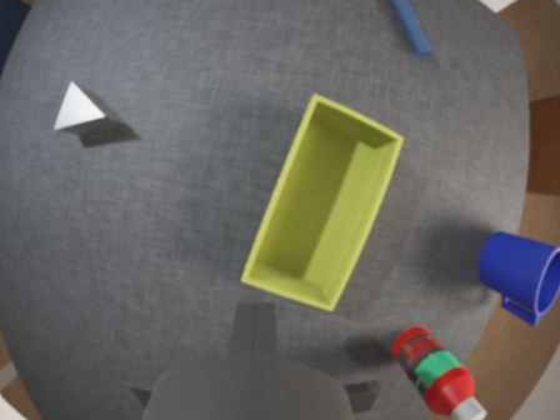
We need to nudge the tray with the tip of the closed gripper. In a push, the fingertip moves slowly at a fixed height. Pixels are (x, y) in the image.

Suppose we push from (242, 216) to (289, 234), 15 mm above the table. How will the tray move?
It slides, and turns counterclockwise by about 20° (seen from above).
